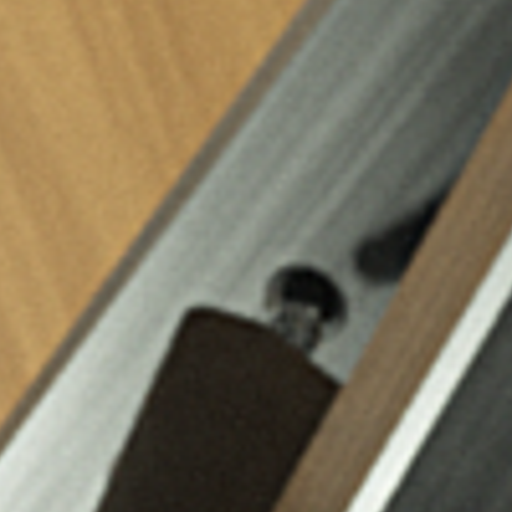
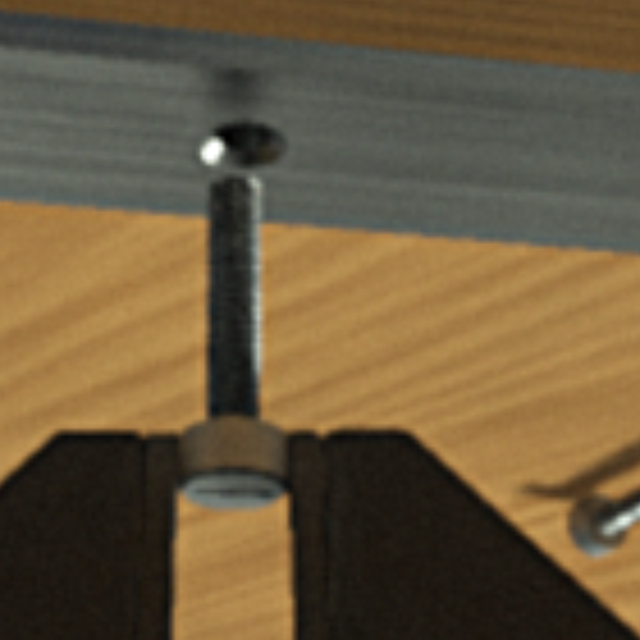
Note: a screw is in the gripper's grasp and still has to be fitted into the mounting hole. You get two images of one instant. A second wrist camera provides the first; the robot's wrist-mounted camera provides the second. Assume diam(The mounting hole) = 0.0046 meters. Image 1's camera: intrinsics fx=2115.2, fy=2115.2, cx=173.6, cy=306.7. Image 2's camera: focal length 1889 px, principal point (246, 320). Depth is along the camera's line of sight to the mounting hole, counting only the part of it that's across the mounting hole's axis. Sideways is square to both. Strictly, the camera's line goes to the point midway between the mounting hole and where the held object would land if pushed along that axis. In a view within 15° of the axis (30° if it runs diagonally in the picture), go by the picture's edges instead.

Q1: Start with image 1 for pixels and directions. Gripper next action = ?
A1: Shift the screw 0.8 mm away from the viewer. Then guide it straight in.
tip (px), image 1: (297, 326)
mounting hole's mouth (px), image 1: (305, 304)
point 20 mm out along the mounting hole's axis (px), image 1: (198, 442)
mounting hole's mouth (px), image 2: (243, 145)
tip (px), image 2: (234, 187)
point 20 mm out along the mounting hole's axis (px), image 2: (244, 389)
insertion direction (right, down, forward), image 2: [0.00, -0.89, 0.45]
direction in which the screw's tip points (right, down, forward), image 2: [0.00, -0.90, 0.45]
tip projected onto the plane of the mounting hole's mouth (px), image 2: (234, 141)
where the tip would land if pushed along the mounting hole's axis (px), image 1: (316, 301)
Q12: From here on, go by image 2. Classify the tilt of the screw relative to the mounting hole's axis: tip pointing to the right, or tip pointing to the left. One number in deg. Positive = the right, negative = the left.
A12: 0
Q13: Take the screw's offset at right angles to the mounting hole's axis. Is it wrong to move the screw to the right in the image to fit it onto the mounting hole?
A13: No
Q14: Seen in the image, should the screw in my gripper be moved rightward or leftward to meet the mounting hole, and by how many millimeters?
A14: Rightward, 0.7 mm
